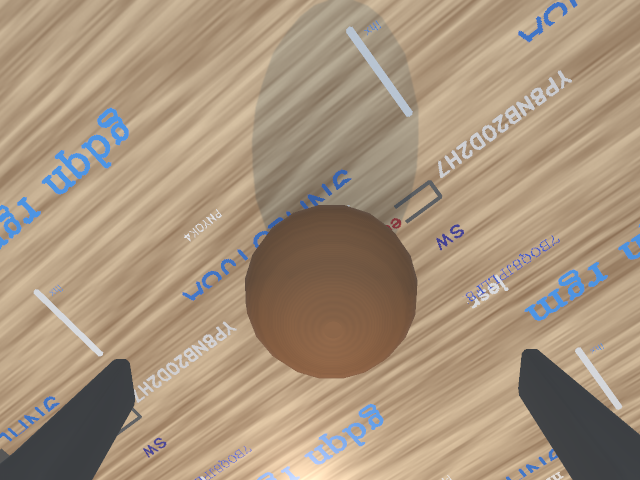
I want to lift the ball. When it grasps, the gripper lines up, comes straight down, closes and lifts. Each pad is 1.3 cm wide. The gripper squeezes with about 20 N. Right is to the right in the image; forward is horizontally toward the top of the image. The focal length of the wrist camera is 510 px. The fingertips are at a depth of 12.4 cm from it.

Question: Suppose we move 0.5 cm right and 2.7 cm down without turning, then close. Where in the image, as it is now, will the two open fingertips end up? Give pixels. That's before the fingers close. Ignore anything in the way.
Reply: (180, 328) and (501, 320)

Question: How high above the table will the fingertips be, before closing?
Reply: 5.1 cm

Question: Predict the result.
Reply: It slips out of the fingers as they lift.

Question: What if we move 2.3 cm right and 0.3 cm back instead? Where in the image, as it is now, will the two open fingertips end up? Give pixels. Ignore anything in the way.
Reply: (228, 391) and (613, 382)

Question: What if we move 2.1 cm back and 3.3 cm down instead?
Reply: (176, 380) and (472, 373)
